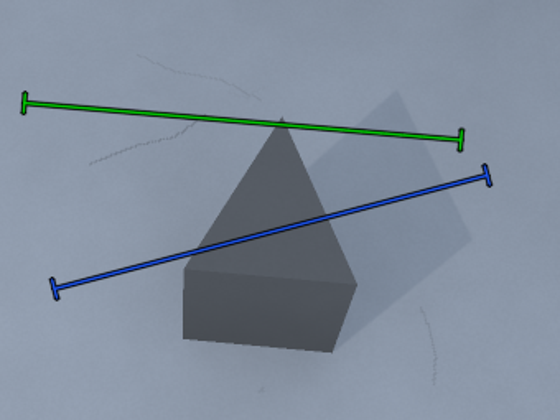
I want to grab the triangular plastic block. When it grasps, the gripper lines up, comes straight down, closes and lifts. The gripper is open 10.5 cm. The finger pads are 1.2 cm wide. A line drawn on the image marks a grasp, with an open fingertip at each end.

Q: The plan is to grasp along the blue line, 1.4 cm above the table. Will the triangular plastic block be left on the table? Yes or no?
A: No
